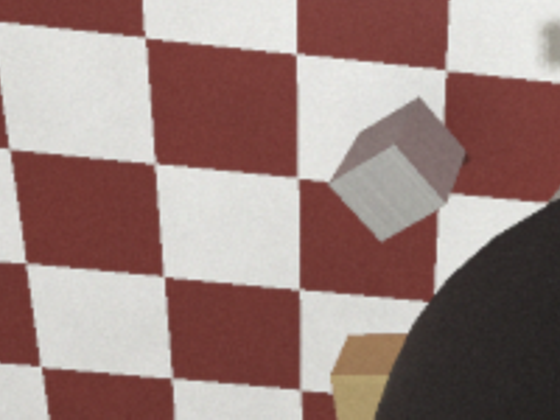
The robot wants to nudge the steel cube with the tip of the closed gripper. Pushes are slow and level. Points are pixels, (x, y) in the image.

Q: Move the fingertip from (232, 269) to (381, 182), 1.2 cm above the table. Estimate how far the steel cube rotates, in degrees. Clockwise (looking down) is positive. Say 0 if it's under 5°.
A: 0
